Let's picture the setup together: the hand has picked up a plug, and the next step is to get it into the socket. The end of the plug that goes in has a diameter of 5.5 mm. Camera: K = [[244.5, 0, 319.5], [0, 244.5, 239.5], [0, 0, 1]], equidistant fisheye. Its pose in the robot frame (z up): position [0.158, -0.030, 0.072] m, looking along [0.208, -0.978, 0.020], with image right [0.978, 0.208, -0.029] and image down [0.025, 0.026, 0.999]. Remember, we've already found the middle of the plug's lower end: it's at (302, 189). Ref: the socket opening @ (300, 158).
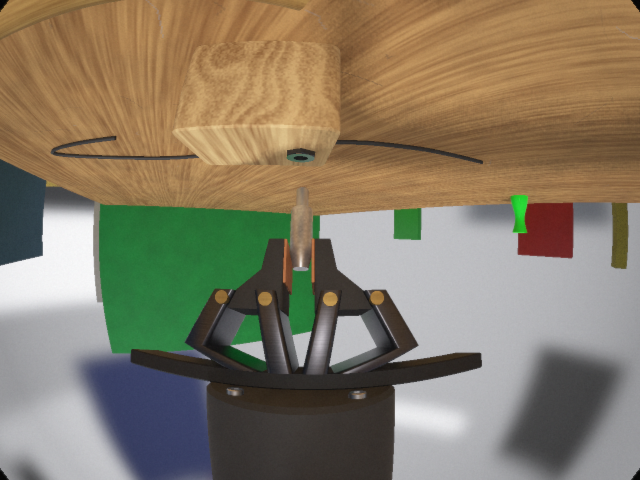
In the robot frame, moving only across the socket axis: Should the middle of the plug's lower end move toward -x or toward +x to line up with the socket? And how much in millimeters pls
-x, 2.8 mm
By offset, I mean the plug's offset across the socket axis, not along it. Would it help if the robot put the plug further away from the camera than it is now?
No
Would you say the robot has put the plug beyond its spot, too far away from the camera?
Yes
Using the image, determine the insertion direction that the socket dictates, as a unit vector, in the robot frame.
[0.00, 0.00, -1.00]
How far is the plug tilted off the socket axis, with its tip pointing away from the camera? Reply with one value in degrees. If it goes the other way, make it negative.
24.7
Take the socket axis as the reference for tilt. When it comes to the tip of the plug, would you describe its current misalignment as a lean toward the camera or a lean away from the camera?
Away
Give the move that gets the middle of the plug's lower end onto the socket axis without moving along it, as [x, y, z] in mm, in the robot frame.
[-2.8, 10.4, 0.0]
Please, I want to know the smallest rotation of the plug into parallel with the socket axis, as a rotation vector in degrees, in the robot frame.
[25, 3, 0]
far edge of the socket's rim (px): (300, 160)
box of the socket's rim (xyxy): [293, 155, 307, 160]
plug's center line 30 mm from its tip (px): (301, 252)
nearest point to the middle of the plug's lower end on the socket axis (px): (299, 184)
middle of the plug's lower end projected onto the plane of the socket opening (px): (303, 165)
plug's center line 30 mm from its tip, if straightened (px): (300, 256)
